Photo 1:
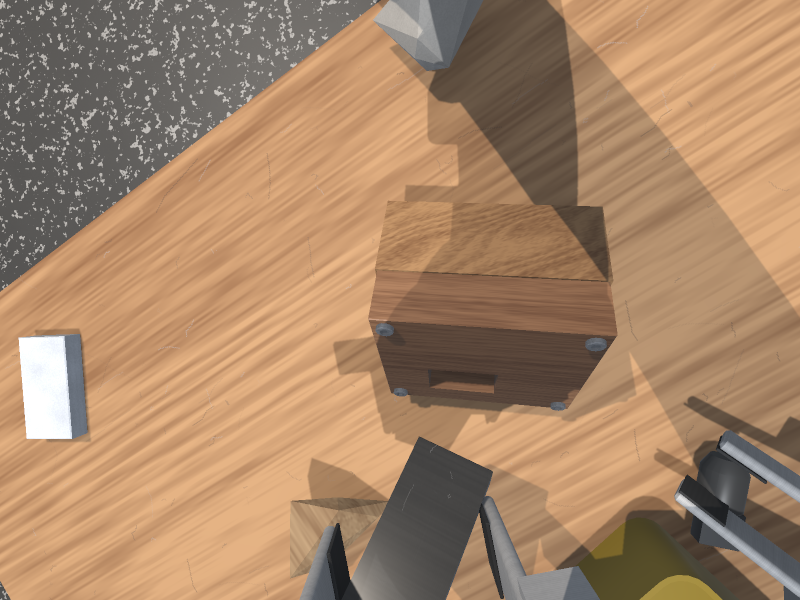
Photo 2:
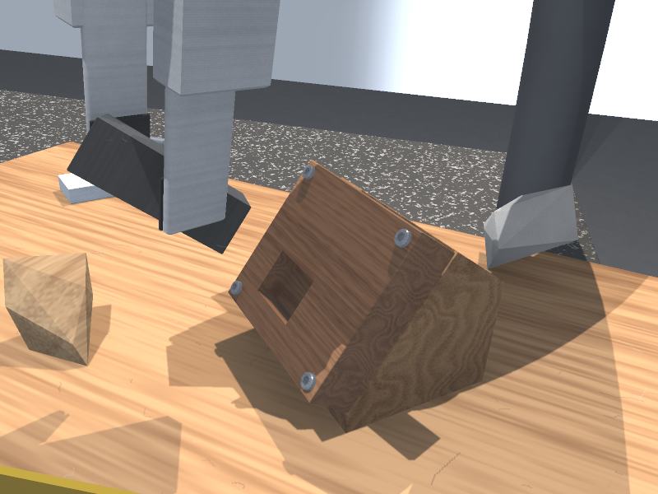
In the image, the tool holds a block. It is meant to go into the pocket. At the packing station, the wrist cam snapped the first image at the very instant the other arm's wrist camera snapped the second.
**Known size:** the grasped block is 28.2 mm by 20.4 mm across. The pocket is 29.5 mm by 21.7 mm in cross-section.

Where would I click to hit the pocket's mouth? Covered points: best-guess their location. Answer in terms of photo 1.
[462, 381]

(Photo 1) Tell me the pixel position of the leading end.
[455, 460]

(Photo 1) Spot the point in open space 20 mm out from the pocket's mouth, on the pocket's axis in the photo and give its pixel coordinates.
[459, 426]

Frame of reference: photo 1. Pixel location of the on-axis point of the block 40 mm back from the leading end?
[407, 572]

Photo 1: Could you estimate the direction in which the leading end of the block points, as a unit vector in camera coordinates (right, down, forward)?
[0.45, -0.78, 0.44]

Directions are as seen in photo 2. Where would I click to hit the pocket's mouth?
[284, 286]

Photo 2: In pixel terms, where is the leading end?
[233, 222]

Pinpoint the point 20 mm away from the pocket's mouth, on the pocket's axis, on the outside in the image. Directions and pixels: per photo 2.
[248, 270]

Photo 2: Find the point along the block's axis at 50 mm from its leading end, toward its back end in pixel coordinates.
[112, 153]

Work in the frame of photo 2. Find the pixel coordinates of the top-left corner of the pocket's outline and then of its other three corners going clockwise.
[282, 250], [313, 281], [285, 324], [257, 290]

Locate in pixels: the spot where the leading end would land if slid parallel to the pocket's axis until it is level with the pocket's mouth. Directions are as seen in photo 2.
[302, 255]

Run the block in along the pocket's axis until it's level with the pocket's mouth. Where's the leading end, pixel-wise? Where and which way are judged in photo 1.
[461, 367]

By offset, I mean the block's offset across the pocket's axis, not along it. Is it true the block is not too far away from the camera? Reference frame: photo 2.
Yes

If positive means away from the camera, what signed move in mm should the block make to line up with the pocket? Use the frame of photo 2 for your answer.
+2.8 mm

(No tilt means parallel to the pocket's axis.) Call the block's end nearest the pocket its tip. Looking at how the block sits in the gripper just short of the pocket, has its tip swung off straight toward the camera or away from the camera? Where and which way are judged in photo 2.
Its tip has swung 19.0° toward the camera.

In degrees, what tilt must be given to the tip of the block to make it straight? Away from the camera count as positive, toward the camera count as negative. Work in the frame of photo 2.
+19.0°

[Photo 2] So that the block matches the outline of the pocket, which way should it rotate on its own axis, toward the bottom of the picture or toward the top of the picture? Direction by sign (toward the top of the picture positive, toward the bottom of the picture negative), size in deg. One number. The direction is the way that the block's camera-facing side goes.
-1.3

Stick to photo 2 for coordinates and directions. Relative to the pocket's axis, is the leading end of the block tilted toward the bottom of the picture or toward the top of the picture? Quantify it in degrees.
down, 4.6°
